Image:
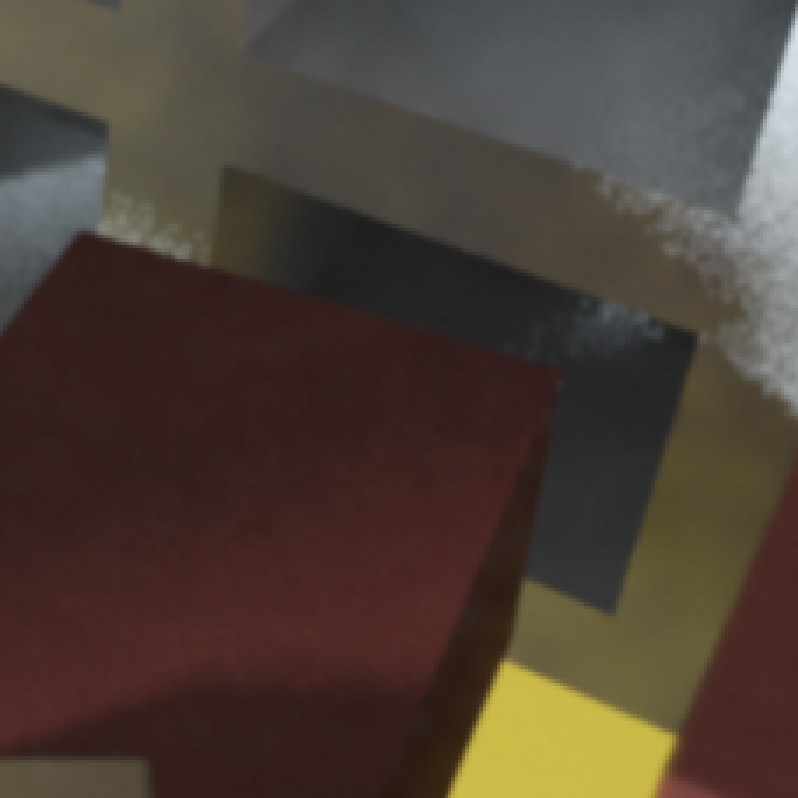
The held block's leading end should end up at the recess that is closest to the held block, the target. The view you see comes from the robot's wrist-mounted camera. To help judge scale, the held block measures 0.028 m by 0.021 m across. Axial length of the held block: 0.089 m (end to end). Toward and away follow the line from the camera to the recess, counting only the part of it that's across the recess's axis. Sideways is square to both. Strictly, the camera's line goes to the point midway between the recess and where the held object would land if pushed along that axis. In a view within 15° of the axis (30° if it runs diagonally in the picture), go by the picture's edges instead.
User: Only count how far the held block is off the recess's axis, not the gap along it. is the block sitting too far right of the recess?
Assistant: no
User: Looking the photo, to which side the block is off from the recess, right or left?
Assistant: Left
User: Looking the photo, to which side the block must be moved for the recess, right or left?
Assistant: Right
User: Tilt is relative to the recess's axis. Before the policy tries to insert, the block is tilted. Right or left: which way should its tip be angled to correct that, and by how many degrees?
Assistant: Right, 5 degrees
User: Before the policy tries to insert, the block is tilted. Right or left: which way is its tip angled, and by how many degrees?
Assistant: Left, 5 degrees
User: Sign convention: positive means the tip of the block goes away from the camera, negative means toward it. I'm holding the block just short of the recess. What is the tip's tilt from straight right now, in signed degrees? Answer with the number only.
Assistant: -2
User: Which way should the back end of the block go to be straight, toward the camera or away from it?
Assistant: Toward the camera, by 2°.
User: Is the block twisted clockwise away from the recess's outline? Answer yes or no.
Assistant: No
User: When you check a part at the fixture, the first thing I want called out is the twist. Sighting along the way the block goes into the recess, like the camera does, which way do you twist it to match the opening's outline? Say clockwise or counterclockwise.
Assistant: clockwise
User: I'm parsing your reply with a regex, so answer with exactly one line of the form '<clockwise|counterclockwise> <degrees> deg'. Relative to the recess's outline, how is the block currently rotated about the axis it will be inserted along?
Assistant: counterclockwise 2 deg
